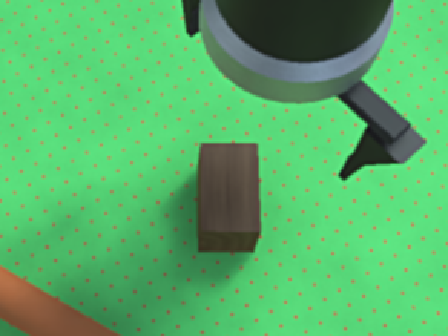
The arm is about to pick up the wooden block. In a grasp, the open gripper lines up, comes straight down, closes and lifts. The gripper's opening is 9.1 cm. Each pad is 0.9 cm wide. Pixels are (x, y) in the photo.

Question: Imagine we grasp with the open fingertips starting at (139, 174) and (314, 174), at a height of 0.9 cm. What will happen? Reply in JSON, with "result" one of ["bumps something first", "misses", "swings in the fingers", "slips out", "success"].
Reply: {"result": "success"}
